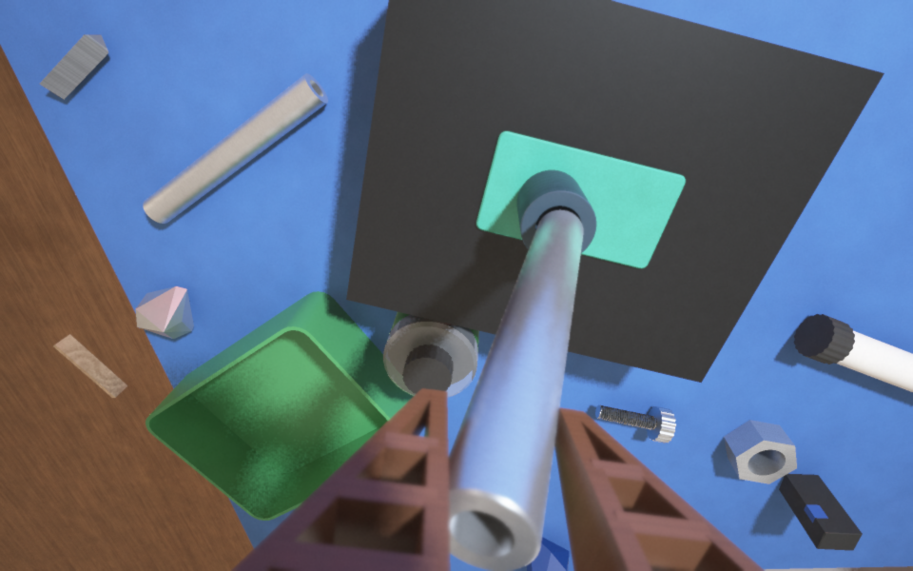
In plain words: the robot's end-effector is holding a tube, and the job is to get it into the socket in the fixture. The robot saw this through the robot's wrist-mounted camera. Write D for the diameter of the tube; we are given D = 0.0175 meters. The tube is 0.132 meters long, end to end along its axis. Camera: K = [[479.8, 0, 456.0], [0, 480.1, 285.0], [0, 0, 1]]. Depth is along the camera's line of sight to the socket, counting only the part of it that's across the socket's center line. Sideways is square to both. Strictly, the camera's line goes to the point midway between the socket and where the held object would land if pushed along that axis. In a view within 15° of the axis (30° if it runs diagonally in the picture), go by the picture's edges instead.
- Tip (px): (560, 231)
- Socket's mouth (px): (558, 227)
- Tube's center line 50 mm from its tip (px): (545, 290)
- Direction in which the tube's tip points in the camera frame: [0.27, -0.44, 0.86]
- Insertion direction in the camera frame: [0.07, -0.45, 0.89]
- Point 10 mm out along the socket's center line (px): (561, 237)
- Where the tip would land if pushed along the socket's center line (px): (558, 227)
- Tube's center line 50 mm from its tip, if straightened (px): (581, 292)
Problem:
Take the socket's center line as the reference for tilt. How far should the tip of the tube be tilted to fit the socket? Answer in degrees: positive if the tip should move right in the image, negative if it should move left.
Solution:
-11.1°
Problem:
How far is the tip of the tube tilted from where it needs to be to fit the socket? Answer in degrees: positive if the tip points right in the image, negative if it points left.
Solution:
+11.1°
